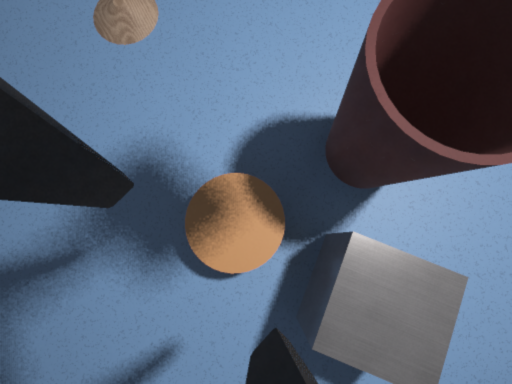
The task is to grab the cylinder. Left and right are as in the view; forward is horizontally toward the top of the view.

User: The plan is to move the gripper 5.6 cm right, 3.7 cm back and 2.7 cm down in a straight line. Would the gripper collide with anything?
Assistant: No.
